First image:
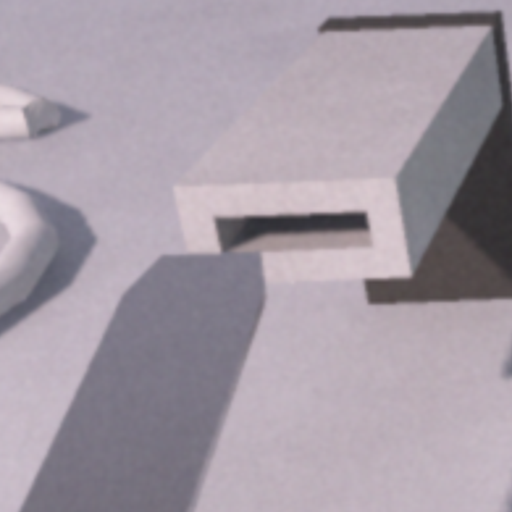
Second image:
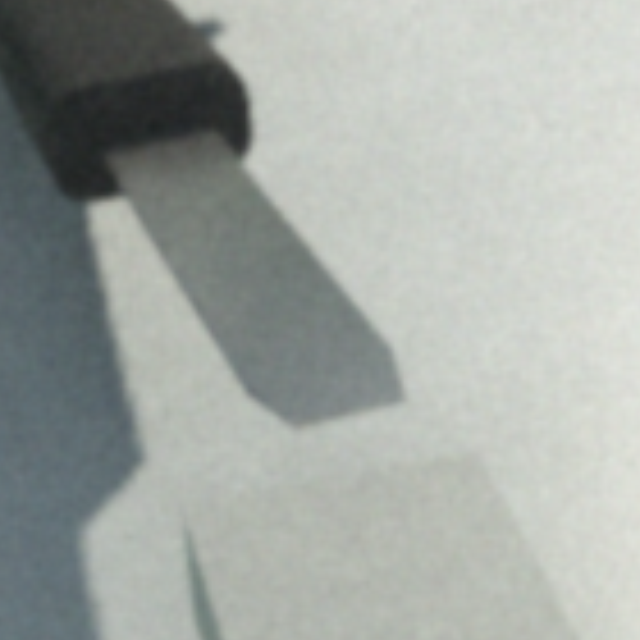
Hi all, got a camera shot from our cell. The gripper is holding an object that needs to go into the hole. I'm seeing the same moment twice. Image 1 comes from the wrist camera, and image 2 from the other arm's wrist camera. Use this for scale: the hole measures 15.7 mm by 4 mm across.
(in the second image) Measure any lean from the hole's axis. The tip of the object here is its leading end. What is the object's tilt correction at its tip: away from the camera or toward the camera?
The tip needs 6° away from the camera.

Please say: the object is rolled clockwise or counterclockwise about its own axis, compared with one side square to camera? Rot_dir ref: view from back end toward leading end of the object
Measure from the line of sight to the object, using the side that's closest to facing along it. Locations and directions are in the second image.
Counterclockwise

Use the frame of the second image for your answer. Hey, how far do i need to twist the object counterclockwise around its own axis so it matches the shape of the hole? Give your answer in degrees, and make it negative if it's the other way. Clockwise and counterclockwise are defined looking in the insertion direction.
2

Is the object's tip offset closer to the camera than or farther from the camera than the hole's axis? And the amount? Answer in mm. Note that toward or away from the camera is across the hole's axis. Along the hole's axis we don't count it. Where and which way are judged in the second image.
0.9 mm closer

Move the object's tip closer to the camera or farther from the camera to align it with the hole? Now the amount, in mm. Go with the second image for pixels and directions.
0.9 mm farther

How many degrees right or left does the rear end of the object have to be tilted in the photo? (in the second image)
6° right.

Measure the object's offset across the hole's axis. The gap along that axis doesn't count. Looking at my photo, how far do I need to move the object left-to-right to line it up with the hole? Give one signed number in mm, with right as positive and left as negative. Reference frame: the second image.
-4.9 mm

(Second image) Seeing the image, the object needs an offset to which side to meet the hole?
The left
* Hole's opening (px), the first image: (293, 232)
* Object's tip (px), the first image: (211, 255)
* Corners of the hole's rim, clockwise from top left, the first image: (213, 217), (367, 211), (373, 247), (221, 253)
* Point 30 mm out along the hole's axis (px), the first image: (208, 349)
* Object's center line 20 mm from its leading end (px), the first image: (168, 361)
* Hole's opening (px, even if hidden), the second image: (334, 535)
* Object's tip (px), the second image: (350, 413)
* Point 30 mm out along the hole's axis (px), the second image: (252, 331)
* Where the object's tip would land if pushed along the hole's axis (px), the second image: (390, 500)
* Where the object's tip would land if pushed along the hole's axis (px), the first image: (246, 213)

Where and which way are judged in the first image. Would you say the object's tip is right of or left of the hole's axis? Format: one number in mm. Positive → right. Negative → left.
-4.5

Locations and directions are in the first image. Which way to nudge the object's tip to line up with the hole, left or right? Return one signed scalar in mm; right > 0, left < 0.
4.5

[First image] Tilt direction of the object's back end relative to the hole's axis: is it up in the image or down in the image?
Down
